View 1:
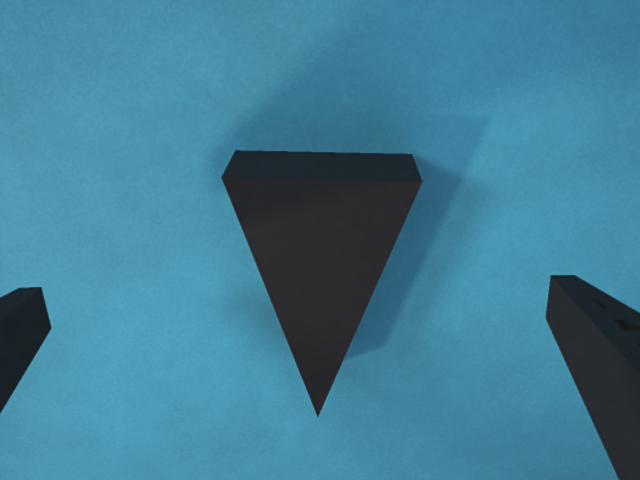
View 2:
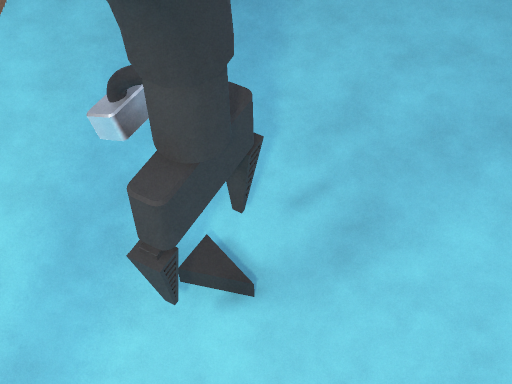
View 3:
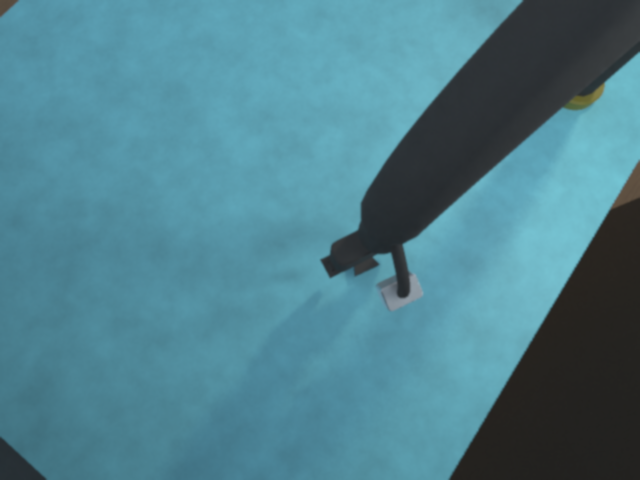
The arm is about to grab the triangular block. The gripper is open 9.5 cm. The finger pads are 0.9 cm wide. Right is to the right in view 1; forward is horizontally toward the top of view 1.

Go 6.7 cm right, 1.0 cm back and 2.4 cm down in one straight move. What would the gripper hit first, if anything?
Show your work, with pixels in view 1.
Path of the gripper's tip: [293, 302] to [596, 294]
Height above the table: 3.7 cm to 1.3 cm
After 5.2 cm, a finger hits the triangular block at [307, 318].
Answer: The triangular block
